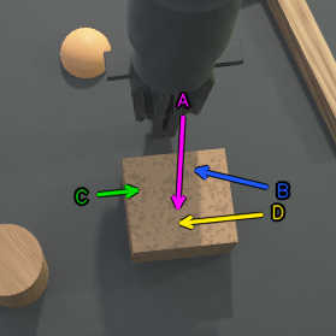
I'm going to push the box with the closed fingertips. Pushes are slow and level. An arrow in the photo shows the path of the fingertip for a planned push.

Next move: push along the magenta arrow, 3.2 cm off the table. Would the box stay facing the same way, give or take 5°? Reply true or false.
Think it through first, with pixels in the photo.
The push goes from [183, 117] to [177, 206].
In the photo, it goes mostly down.
The center of mass is at [177, 206]. Projected to the push's height, it's at [178, 202].
The push's line passes through the center of mass.
Pushing down, through the center of mass, slides it with almost no turn.
Answer: true
